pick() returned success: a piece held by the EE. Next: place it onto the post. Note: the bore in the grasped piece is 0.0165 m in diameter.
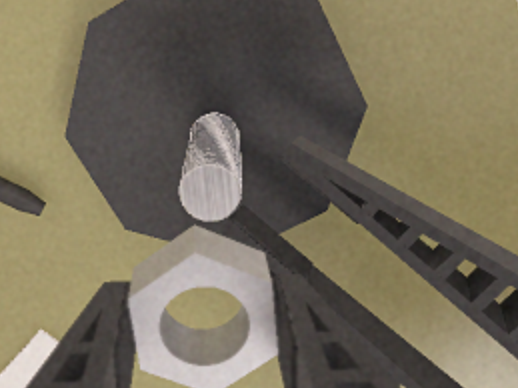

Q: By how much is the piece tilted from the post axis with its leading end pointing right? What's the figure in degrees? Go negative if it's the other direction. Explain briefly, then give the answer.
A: Leading end at (203,293)
10 mm back along its center line: (204,317)
If it were straight, that would be at (201,319)
The difference has a component of 2.9 px right
At about 5.38 px/mm, that's 2.9 / 5.38 = 0.5 mm
Its rear end leans asin(0.5 / 10) = 3° that way, so its leading end points left
=> -3
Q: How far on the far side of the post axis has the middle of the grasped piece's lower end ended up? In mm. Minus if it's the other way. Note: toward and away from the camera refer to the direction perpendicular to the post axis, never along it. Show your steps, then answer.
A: Leading end at (203,293), post at (210,193)
Gap along the axis ≈ 41.0 mm
Pushed straight on, it lands at (209,214)
Its miss has a component of 20.2 px to the far side
Scale that way ≈ 3.71 px/mm
Offset = 20.2 / 3.71 = 5.4 mm
=> 5.4
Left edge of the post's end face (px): (181,191)
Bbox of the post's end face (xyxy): [181, 166, 239, 220]
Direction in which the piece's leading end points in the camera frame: [-0.04, -0.38, 0.92]
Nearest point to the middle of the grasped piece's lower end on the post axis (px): (203,268)
